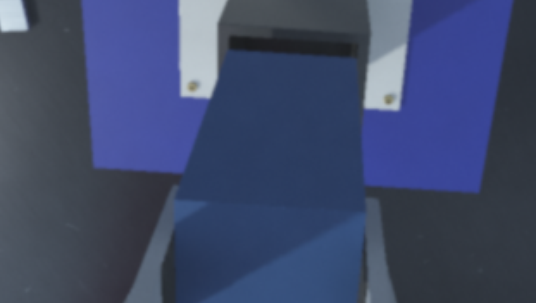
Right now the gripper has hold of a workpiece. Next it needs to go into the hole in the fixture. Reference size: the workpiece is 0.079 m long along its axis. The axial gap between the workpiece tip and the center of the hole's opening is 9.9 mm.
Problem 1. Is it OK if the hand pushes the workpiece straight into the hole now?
Yes. It's lined up and straight, so push it straight in.
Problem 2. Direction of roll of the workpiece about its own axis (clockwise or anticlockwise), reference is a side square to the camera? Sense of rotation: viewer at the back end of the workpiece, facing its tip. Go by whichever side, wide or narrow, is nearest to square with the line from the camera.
anticlockwise
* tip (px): (288, 110)
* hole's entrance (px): (290, 96)
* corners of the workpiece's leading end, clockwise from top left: (227, 49), (356, 58), (346, 167), (225, 160)
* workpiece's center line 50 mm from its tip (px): (277, 202)
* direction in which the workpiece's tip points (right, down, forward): [0.03, -0.37, 0.93]
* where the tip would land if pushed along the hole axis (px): (290, 96)
